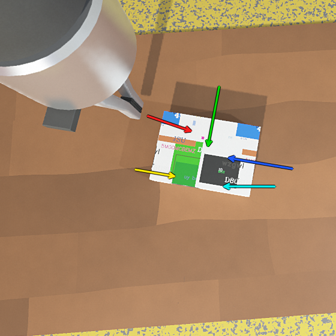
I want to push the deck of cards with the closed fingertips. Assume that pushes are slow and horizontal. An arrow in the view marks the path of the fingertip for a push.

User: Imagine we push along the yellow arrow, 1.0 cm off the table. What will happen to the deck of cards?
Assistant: It slides, and turns counterclockwise by about 10° (seen from above).

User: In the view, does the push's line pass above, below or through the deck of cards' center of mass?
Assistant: Below it

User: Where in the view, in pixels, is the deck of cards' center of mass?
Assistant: [206, 154]

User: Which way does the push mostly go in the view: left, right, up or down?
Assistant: right

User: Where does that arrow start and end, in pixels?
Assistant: From [135, 169] to [174, 176]
